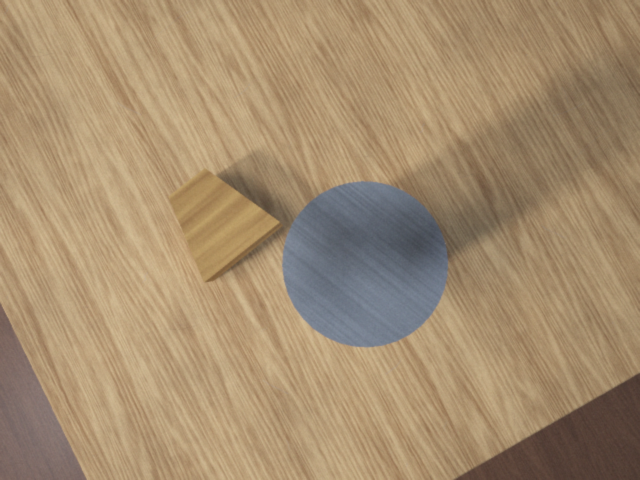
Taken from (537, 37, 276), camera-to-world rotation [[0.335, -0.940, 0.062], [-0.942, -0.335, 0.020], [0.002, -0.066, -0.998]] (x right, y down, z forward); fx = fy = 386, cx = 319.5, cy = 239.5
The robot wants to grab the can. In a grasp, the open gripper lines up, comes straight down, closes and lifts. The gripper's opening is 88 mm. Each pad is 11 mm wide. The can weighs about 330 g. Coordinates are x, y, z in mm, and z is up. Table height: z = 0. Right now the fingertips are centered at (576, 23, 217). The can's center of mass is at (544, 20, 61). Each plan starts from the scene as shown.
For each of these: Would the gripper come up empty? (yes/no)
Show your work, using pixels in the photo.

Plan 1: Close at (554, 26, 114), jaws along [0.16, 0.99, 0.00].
Open fingertips: (265, 187) and (449, 288)
Their height above the table: 114 mm
Way in: clear.
The fingers overlap it by 8 mm from their tips.
Width at the pads: 66 mm
Once gripped, the pads press on it about 5° from head-on.
Weight: about 330 g
Center of mass: (352, 263), 8 mm horizontally from the middle of where it's gripped
The pads can hold that.
Answer: no

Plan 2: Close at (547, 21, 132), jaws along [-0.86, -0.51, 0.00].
Open fingertips: (345, 141) and (394, 374)
Their height above the table: 132 mm
Way in: clear.
Between the pads: nothing. They close 10 mm short of it.
Answer: yes

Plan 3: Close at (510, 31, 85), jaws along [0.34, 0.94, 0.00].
Open fingertips: (244, 265) and (382, 381)
Their height above the table: 85 mm
Way in: clear.
The fingers overlap it by 37 mm from their tips.
They meet a corner or a slope.
That's too steep for friction to hold.
Answer: yes
